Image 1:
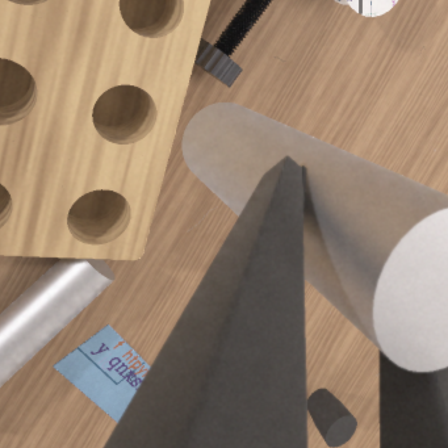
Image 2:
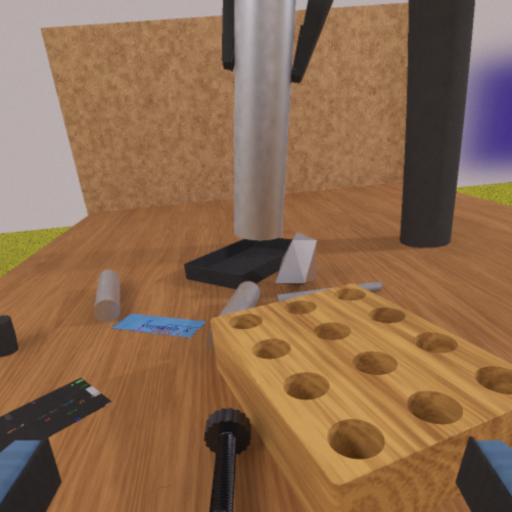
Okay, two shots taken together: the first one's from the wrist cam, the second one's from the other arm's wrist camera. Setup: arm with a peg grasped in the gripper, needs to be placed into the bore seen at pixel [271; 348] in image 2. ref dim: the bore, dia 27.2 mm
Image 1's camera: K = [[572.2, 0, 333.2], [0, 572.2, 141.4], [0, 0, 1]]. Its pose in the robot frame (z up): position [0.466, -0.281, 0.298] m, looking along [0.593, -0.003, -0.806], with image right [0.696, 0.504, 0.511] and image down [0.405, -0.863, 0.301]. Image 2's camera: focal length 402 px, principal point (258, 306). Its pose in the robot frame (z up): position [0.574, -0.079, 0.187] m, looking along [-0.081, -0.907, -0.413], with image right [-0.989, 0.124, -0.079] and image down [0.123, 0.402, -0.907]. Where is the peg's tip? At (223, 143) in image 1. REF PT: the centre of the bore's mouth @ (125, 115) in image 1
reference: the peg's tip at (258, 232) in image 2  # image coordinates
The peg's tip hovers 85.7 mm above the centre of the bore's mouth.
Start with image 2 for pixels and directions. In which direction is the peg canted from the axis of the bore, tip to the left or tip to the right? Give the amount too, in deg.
Left, 6.2°

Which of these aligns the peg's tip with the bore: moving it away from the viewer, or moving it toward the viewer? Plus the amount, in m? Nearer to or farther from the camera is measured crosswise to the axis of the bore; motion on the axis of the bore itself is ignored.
Away, 0.0181 m

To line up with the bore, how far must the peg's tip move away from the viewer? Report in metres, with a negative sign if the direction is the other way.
0.0181

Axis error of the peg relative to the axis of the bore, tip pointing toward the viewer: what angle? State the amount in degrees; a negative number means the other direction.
-3.3

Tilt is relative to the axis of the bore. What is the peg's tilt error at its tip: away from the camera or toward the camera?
The tip is off by 3.3° away from the camera.
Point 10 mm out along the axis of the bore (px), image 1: (130, 121)
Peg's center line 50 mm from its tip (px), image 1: (285, 184)
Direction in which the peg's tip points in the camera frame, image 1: [-0.47, -0.20, 0.86]
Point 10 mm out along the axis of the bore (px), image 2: (270, 335)
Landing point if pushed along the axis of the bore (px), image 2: (268, 363)
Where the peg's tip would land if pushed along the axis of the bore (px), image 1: (154, 84)
